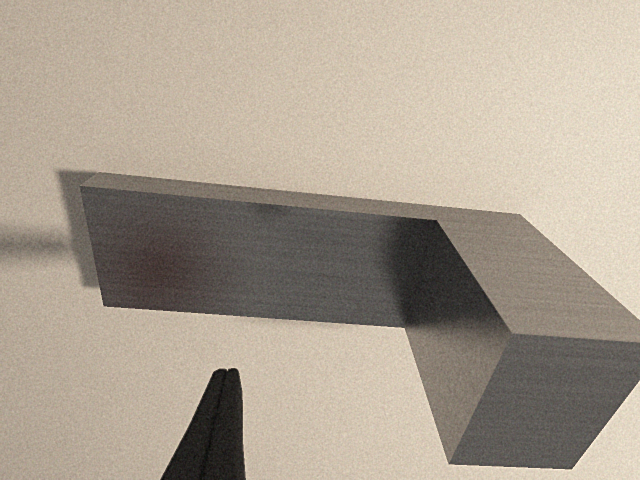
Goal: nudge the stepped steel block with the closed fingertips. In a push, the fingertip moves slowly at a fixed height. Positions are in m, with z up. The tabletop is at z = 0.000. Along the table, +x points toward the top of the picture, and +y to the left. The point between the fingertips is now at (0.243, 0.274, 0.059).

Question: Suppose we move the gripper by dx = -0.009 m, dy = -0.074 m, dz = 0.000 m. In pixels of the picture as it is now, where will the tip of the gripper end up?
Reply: (539, 396)

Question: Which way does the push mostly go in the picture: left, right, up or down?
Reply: right

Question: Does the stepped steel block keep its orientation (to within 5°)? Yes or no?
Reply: Yes
